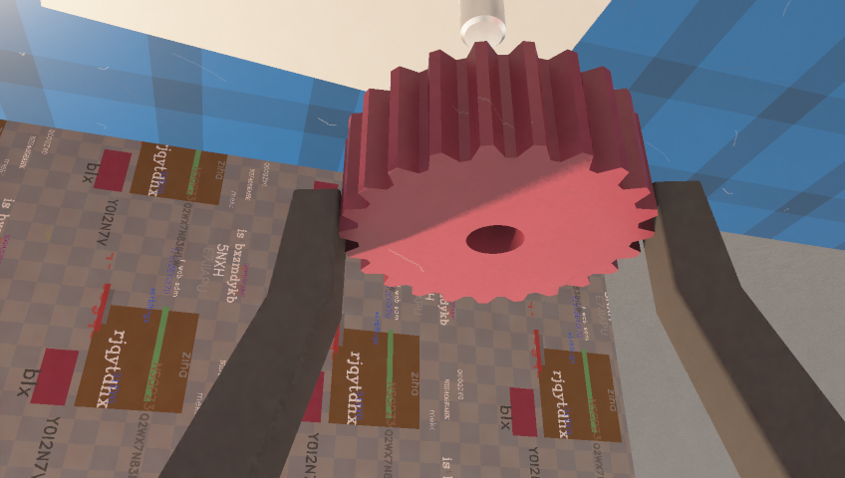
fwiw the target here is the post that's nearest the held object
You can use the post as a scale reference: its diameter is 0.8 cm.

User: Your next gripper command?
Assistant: It's lined up and straight, so slide it straight on.
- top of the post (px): (483, 36)
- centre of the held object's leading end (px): (489, 147)
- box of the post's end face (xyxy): [464, 21, 502, 50]
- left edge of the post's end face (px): (464, 37)
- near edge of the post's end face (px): (482, 21)
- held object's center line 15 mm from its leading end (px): (494, 231)
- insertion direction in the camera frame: [0.00, -0.87, 0.49]
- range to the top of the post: 12.1 cm
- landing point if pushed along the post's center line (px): (482, 36)
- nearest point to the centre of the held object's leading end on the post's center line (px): (490, 147)
